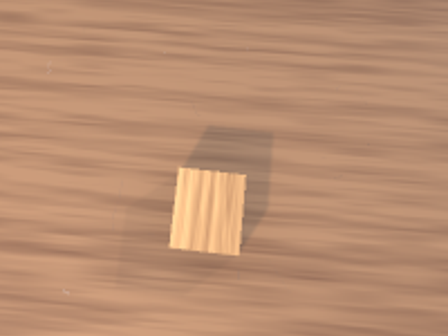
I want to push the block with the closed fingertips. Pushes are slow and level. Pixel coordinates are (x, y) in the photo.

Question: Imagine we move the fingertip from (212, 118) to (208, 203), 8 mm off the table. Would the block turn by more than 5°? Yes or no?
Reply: No
